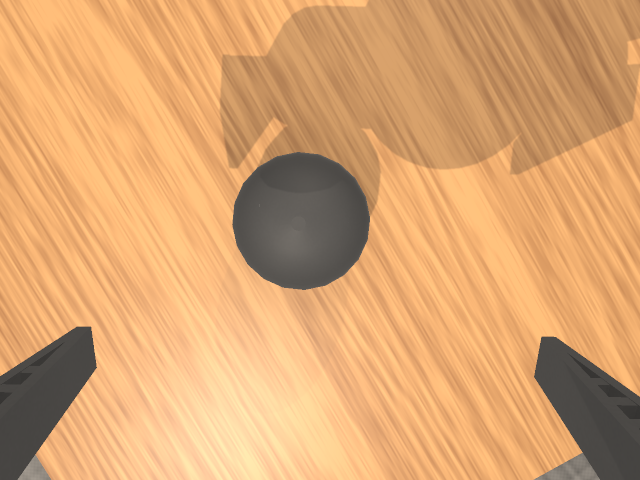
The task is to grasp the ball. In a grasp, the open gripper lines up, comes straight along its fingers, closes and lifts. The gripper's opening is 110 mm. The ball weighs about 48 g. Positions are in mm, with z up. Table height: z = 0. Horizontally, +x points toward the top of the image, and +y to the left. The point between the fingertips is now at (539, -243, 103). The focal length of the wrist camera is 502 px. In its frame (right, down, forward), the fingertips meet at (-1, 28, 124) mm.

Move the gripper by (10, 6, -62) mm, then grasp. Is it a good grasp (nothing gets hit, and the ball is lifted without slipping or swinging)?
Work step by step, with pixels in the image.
Open fingertips: (152, 273) and (450, 279)
Their height above the table: 41 mm
Way in: clear.
The fingers overlap it by 6 mm from their tips.
They meet a corner or a slope.
That's too steep for friction to hold.
Answer: No.

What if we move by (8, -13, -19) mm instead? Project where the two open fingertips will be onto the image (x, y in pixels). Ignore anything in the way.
(168, 300) and (555, 309)

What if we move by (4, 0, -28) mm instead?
(134, 309) and (498, 317)

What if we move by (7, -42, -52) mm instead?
(281, 287) and (594, 294)

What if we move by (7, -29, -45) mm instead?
(238, 289) and (565, 296)

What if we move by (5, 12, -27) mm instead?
(94, 305) and (459, 313)

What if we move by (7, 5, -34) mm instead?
(127, 293) and (476, 301)

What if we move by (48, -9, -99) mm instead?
(213, 175) and (464, 181)
